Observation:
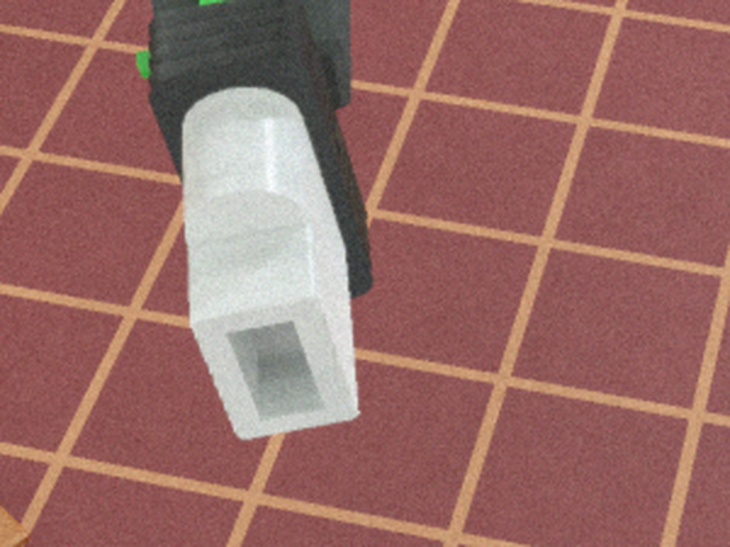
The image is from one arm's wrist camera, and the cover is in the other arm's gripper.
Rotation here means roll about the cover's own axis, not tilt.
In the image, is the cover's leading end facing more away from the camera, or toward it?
toward
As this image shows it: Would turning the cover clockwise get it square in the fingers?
yes
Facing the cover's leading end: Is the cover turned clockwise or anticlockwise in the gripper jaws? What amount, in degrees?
anticlockwise, 5°
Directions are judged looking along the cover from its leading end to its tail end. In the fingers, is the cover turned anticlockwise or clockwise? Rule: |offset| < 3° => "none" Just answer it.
anticlockwise
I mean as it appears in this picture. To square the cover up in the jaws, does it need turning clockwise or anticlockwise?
clockwise
